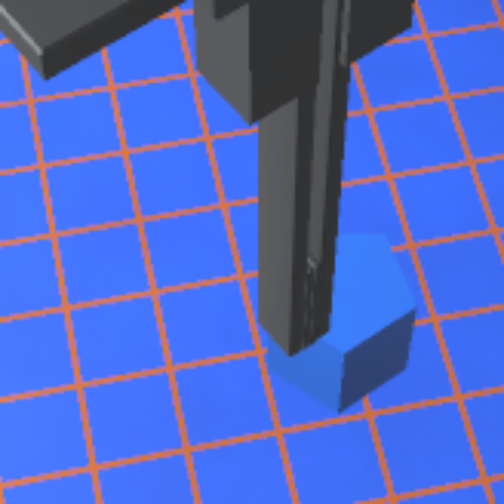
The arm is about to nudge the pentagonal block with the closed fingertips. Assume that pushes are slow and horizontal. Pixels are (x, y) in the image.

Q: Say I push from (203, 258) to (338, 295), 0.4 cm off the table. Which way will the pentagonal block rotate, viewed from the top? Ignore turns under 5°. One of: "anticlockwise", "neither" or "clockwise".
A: clockwise
